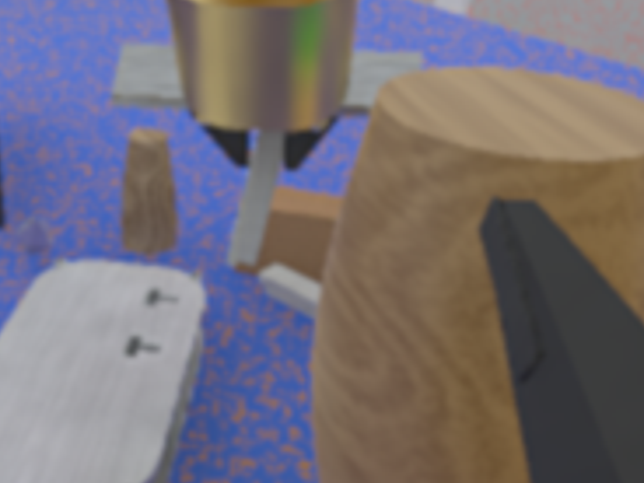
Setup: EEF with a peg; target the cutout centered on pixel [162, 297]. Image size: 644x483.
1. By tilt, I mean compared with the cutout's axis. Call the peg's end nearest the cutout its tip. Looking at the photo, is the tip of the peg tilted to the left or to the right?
To the left.
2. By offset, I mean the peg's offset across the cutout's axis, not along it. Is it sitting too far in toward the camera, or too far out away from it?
Too far out away from it
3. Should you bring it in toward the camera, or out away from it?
In toward the camera
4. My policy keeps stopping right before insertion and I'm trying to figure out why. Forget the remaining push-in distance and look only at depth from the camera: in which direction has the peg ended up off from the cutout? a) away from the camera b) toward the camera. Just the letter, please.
a
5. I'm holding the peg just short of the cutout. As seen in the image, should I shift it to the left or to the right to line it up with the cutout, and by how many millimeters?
To the left, 29 mm
